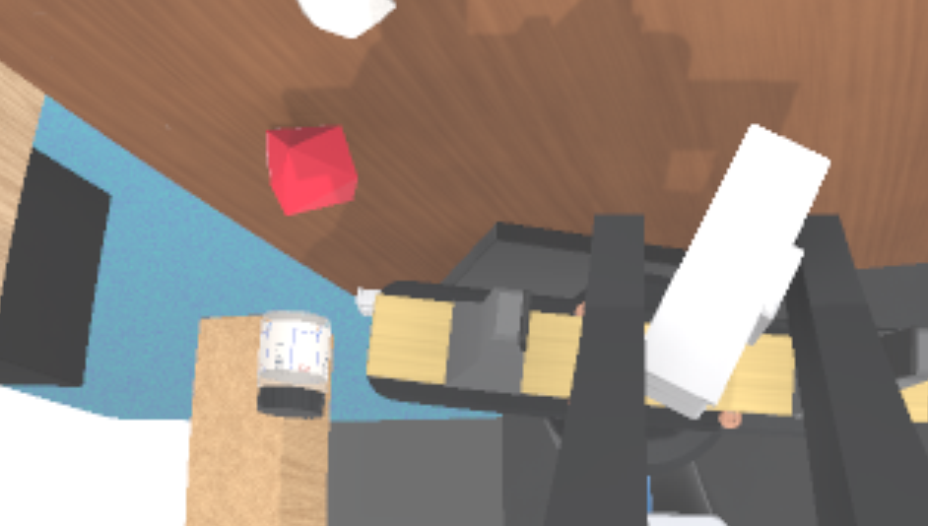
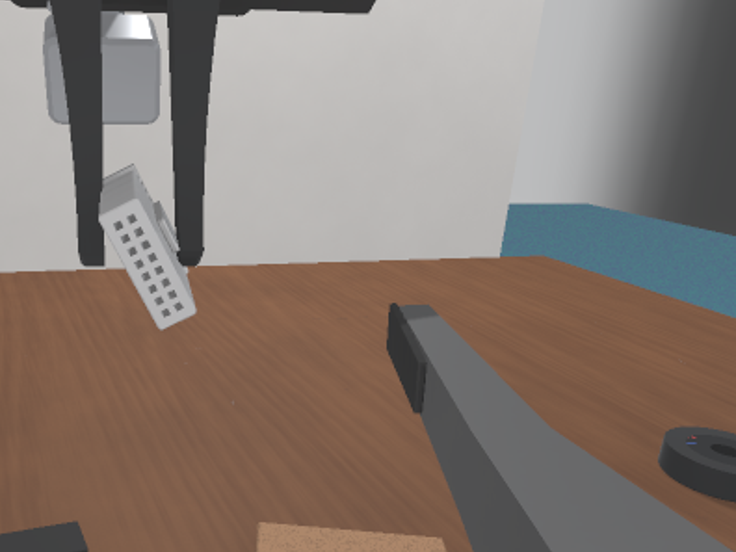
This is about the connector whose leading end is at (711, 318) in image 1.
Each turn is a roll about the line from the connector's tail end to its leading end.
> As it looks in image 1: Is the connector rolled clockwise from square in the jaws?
Yes

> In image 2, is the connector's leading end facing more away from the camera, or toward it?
Toward
